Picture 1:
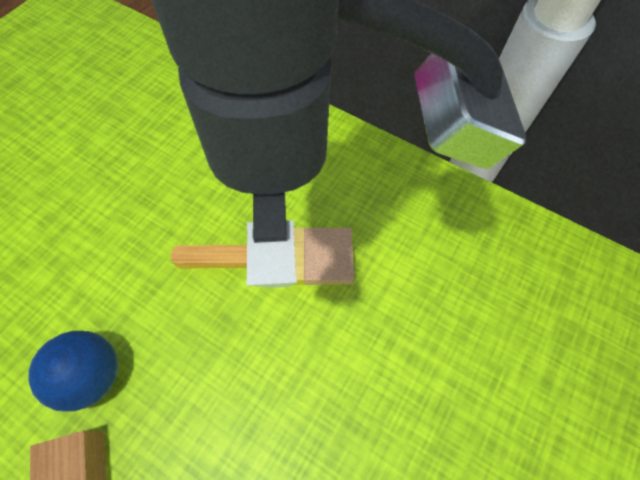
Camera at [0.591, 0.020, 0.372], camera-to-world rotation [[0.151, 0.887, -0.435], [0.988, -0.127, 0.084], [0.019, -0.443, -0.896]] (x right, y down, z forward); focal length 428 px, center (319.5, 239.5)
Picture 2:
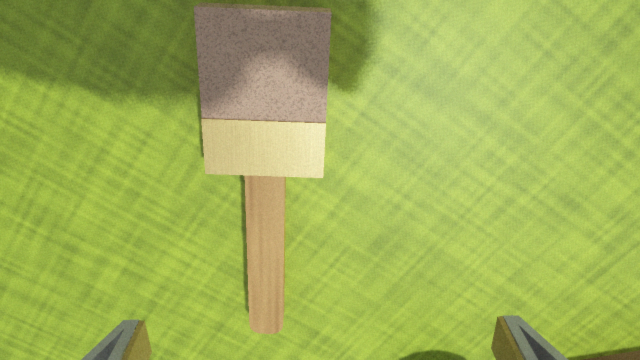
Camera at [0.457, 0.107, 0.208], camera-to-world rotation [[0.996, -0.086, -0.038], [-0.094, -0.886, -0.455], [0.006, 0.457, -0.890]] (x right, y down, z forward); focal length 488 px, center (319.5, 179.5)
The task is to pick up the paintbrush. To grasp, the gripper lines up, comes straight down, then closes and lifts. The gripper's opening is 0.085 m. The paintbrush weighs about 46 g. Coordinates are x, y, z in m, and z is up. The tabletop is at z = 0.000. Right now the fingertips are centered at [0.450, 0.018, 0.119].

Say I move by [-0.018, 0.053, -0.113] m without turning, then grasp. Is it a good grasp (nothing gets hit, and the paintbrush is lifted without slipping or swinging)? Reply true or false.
true

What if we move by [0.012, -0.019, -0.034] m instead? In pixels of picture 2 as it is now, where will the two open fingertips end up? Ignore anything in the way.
[231, 299] and [492, 296]

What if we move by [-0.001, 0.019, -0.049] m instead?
[176, 178] and [443, 175]

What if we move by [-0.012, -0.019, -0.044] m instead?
[166, 283] and [412, 280]

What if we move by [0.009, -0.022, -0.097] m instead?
[249, 209] and [440, 207]

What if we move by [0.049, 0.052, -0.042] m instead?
[326, 64] and [639, 61]
